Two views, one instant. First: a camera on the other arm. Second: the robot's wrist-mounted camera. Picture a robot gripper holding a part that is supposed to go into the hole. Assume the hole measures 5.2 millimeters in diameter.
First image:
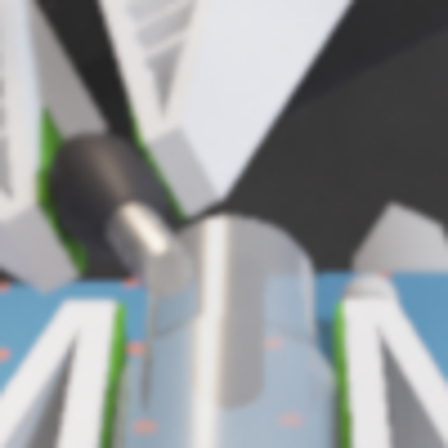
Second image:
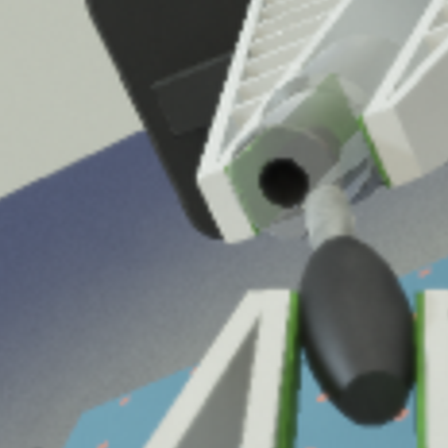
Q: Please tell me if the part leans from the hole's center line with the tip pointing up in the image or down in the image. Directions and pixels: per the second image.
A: up
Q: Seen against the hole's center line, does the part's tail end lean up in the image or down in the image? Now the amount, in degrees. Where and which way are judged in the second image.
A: 8° down
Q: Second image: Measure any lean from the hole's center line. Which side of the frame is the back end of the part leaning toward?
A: Right
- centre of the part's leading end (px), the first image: (167, 273)
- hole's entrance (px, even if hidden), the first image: (231, 281)
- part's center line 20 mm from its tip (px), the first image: (113, 203)
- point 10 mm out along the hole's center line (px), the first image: (233, 208)
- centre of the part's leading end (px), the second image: (326, 202)
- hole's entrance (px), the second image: (284, 183)
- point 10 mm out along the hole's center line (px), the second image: (251, 216)
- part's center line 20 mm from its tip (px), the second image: (351, 306)
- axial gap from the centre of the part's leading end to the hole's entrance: 4 mm
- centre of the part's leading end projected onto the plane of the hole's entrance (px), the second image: (338, 188)
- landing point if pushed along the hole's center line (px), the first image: (165, 306)
